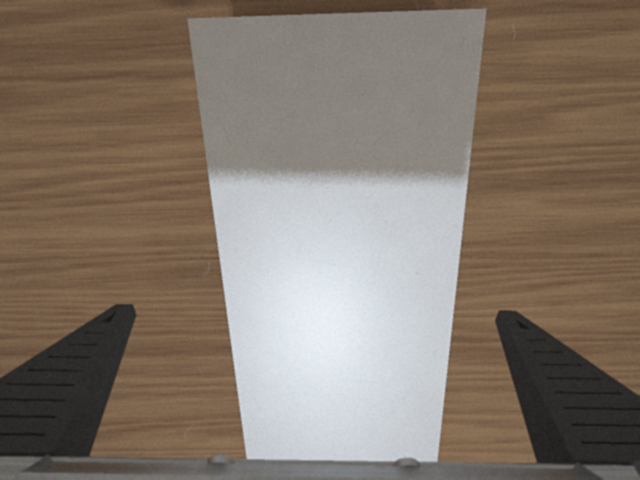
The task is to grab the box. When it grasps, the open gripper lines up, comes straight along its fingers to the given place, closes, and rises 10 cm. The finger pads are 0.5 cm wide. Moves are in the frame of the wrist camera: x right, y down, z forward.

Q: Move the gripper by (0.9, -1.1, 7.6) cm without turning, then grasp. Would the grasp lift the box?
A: Yes.
